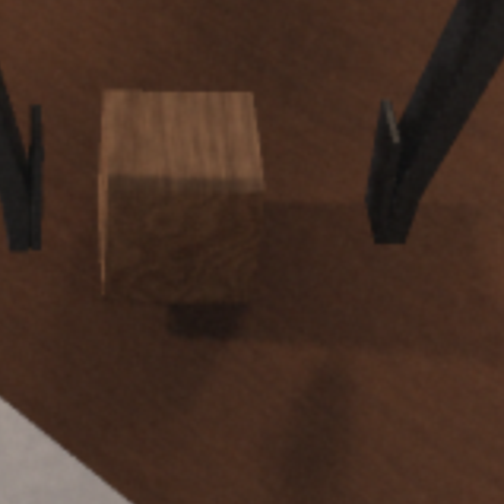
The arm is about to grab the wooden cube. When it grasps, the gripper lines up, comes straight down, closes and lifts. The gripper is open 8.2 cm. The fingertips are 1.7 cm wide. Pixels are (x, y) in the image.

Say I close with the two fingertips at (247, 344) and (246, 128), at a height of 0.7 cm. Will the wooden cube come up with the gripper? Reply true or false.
true
